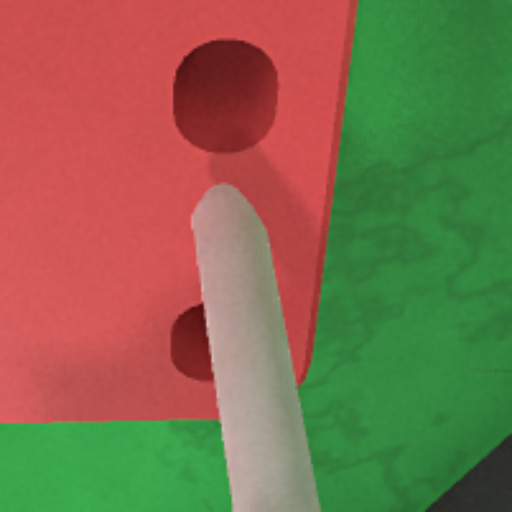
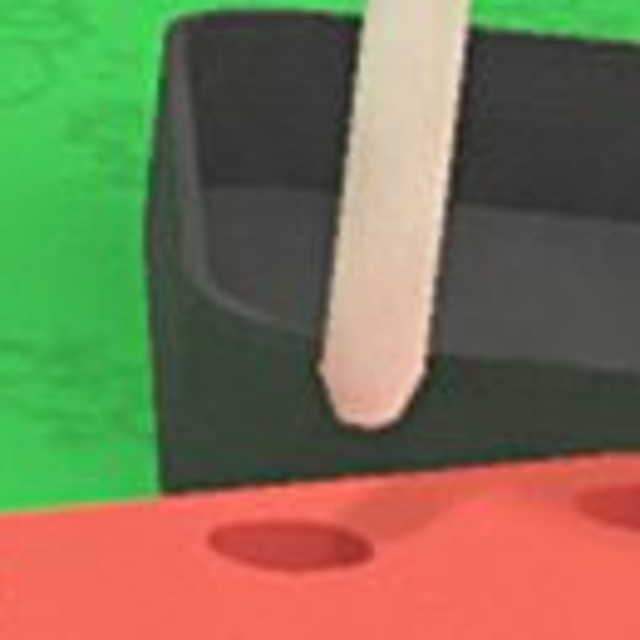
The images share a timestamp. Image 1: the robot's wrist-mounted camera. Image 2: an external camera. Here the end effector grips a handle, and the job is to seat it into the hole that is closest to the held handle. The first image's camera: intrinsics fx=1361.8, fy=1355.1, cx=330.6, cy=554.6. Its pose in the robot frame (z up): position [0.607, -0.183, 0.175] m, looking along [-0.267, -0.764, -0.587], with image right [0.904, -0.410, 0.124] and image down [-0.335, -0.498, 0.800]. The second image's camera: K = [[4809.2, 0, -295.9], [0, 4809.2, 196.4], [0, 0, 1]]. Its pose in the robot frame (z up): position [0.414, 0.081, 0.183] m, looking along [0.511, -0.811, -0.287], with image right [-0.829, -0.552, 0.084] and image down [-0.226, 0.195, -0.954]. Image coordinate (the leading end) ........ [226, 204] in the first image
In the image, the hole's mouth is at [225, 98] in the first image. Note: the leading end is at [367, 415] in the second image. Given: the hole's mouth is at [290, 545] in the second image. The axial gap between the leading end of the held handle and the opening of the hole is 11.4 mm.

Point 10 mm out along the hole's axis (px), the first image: [233, 154]
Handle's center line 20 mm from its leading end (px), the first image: [247, 334]
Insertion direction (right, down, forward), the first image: [-0.12, -0.80, 0.59]
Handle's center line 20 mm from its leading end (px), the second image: [395, 185]
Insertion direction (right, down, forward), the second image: [-0.08, 0.95, 0.29]
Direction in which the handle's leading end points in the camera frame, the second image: [-0.08, 0.96, 0.25]
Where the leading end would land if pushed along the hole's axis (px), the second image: [350, 542]
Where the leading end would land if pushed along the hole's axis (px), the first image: [218, 140]

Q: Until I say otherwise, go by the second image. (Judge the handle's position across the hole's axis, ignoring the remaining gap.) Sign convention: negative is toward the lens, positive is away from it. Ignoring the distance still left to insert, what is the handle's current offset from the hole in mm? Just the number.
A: 3

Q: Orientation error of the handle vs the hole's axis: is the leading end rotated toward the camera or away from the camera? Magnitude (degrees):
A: 2 degrees toward

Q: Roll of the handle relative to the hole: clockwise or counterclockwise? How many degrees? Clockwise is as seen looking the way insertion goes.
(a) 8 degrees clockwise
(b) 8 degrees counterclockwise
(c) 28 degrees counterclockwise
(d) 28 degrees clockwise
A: c

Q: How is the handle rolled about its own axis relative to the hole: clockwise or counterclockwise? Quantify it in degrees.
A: 28 degrees counterclockwise

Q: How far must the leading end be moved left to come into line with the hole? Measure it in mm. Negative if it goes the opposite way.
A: +5

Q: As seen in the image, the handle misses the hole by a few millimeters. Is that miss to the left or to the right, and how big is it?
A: To the right, 5 mm
